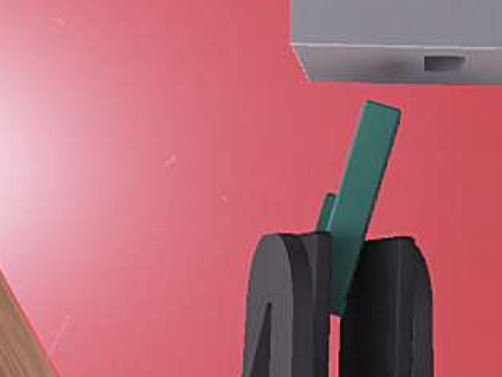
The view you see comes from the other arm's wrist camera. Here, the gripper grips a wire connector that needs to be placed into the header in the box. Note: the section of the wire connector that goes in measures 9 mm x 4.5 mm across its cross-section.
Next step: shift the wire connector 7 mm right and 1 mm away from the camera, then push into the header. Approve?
No. Tilt the wire connector's tail end 15 degrees right, pivoting on its tip. Then make that move, and guide it straight in.
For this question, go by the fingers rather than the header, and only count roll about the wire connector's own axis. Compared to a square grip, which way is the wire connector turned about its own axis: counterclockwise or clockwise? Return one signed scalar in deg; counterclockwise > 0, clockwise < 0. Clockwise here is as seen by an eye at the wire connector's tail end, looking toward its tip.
24
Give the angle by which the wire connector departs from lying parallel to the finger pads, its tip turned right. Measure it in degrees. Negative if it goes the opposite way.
13
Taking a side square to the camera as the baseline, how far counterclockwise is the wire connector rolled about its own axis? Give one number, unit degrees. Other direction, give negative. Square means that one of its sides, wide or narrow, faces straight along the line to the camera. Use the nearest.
2
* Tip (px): (383, 109)
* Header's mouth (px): (443, 64)
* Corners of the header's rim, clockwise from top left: (424, 55), (465, 56), (461, 72), (423, 71)
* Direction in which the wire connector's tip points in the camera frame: [0.29, -0.95, -0.07]
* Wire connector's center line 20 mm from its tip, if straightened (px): (378, 277)
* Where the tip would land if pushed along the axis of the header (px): (385, 60)
